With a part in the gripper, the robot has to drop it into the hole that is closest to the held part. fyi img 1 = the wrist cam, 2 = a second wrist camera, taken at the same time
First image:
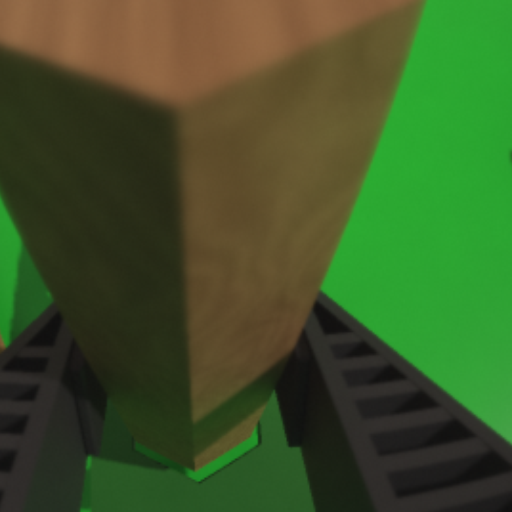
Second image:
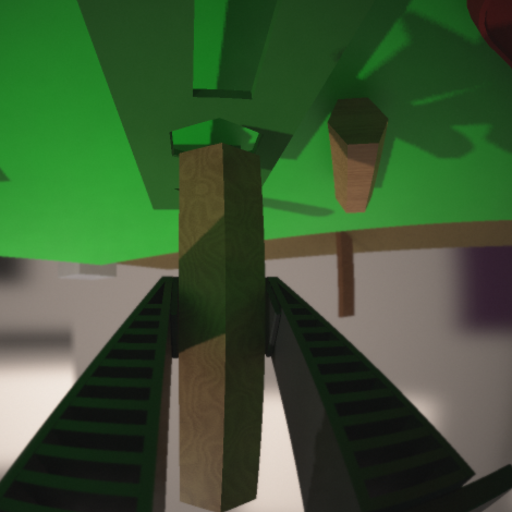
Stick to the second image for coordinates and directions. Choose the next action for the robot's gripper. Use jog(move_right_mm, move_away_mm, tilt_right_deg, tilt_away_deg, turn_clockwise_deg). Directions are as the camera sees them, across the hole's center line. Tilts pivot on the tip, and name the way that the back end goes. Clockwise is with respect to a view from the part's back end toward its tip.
jog(-0.9, 0.8, 0, 0, 0)
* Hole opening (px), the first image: [195, 412]
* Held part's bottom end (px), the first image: [191, 409]
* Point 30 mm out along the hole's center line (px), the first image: [194, 383]
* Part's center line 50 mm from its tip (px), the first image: [189, 344]
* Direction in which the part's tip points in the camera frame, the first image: [0.02, 0.62, 0.79]
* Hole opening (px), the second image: [215, 145]
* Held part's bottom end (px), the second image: [218, 163]
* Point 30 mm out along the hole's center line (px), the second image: [216, 217]
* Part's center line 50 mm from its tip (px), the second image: [220, 296]
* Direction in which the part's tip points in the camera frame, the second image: [0.00, -1.00, 0.02]
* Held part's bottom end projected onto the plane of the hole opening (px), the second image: [217, 144]
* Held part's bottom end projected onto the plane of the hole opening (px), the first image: [192, 416]
